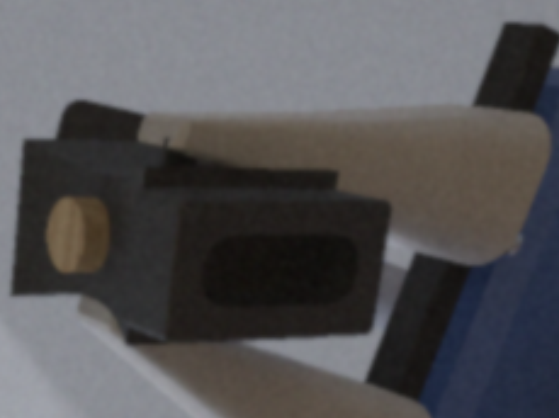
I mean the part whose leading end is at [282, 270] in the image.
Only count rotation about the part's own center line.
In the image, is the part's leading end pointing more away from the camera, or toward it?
toward

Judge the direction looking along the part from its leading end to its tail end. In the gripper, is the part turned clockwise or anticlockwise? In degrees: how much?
17 degrees anticlockwise

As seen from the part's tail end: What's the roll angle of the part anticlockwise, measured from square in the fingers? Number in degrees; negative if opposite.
-17
